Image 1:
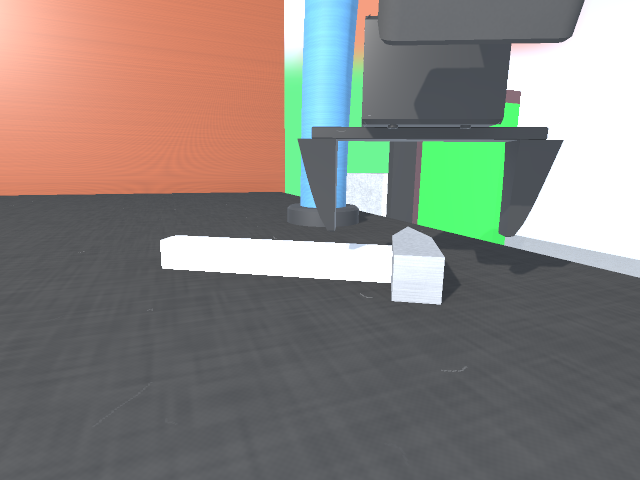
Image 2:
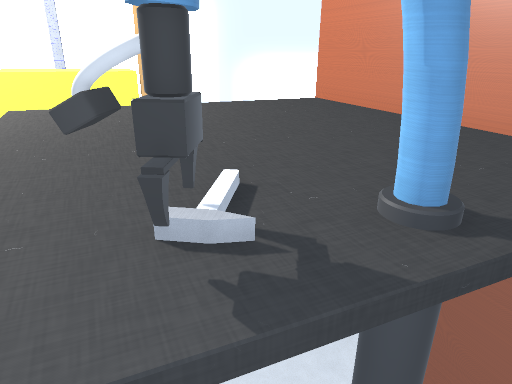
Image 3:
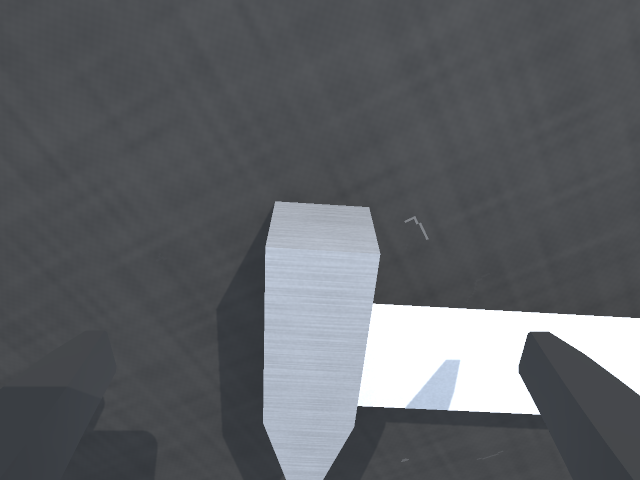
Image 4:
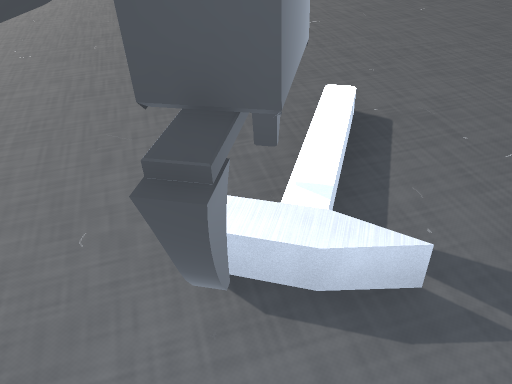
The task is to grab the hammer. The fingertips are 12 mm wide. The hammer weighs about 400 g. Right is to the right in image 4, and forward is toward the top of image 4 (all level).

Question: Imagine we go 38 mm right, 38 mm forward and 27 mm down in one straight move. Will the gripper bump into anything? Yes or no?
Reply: Yes
